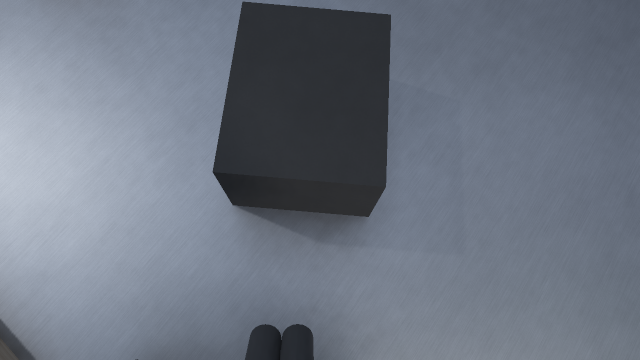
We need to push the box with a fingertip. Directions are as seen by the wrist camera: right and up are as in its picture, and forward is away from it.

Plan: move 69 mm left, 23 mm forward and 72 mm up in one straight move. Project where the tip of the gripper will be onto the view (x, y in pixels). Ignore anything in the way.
(120, 148)

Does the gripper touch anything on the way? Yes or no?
No

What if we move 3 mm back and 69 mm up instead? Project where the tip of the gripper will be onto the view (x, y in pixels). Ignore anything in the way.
(281, 151)

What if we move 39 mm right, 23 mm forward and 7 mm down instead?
(379, 336)
